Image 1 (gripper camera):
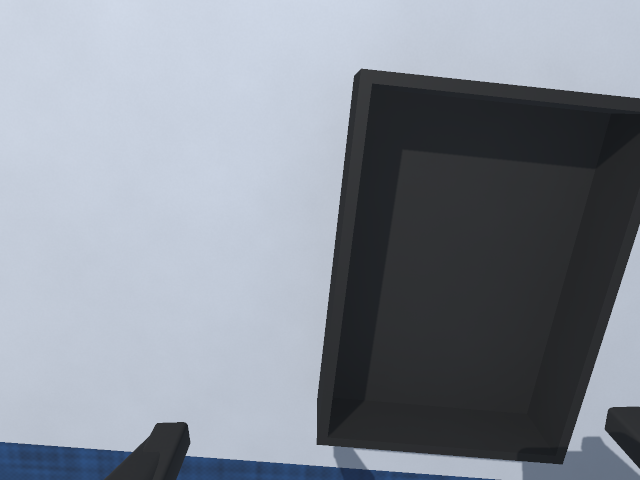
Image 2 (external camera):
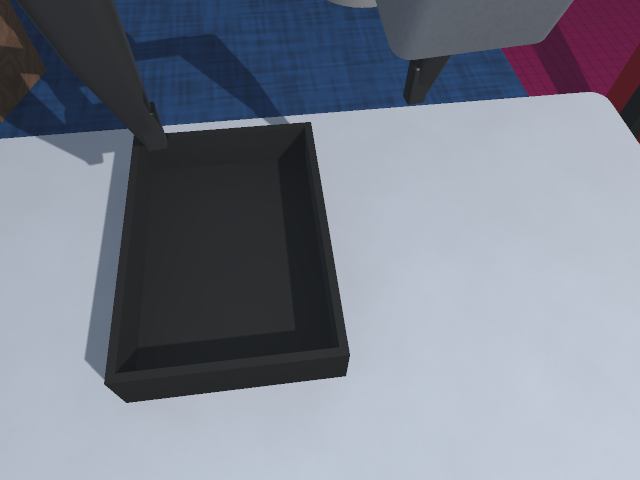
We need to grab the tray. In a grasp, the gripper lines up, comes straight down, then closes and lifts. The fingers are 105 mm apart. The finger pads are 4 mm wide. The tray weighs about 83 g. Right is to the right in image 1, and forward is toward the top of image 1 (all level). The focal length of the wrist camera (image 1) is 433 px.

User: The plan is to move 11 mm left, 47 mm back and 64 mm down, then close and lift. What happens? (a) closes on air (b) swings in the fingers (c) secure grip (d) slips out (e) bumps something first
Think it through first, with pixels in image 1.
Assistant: Open fingertips: (215, 417) and (462, 409)
Their height above the table: 18 mm
Way in: clear.
The fingers overlap it by 11 mm from their tips.
Width at the pads: 3 mm
Once gripped, the pads press on it about 5° from head-on.
Weight: about 83 g
Center of mass: (459, 274), 82 mm horizontally from the middle of where it's gripped
The pads can hold that.
Answer: c

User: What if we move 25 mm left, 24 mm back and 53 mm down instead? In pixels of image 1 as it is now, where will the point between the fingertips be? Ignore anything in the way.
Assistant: (303, 382)

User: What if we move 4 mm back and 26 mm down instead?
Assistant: (381, 378)
